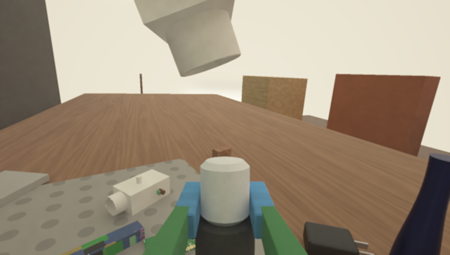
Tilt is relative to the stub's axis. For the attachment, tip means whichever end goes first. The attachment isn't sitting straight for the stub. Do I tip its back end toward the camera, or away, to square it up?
Away
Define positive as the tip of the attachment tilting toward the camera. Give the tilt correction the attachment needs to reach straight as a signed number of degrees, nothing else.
9
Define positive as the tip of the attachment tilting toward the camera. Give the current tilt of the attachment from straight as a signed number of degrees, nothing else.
-9
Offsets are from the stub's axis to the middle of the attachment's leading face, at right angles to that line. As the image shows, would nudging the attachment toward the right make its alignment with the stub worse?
No
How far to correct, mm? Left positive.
-5.0 mm
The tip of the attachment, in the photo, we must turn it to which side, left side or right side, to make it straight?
left
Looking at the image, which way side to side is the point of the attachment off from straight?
Right
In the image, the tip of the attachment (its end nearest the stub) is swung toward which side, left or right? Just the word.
right
